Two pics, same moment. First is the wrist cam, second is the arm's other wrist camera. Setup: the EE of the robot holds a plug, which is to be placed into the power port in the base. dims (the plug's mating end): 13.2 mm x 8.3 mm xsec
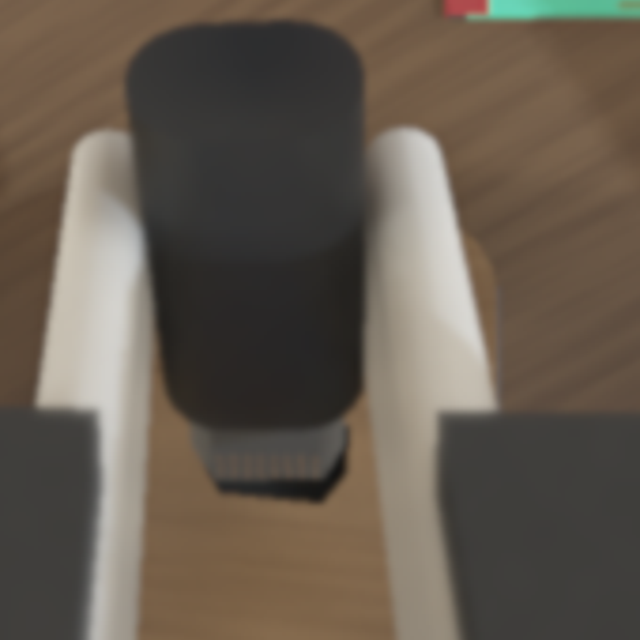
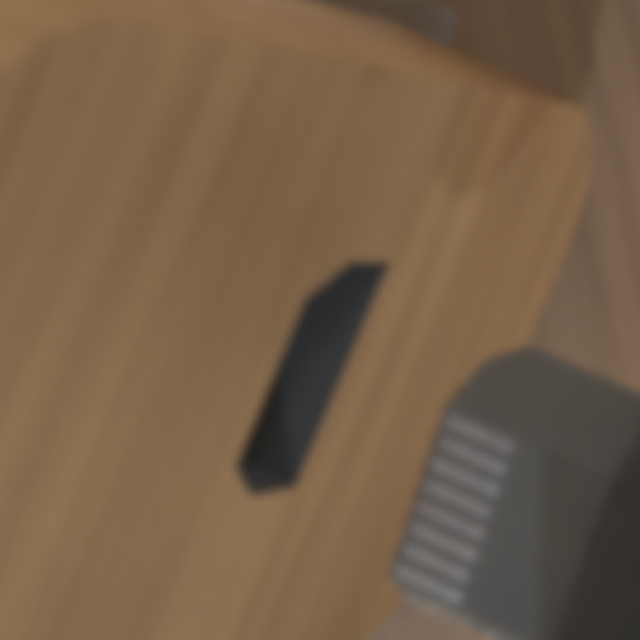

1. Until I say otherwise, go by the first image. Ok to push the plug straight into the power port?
Not yet. Tilt the plug's back end 2° right, pivoting on its tip. Twist it 6° clockwise, as seen from its back end. Move the plug 0.0006 m right and 0.0051 m away from the camera. Then guide it straight in.
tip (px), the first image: [267, 438]
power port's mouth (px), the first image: [274, 458]
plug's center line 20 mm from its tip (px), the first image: [258, 300]
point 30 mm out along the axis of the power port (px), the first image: [276, 259]
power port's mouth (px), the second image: [307, 379]
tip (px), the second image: [450, 475]
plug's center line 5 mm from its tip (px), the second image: [538, 514]
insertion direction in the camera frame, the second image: [-0.88, -0.40, 0.27]
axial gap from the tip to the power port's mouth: 0.0113 m
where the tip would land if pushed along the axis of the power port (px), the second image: [263, 380]
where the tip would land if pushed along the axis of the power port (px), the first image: [267, 506]
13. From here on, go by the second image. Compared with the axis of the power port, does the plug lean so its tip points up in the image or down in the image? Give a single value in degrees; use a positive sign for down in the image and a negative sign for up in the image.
+2
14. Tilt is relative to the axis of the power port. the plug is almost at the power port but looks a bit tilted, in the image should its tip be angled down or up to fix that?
its tip should be angled up.
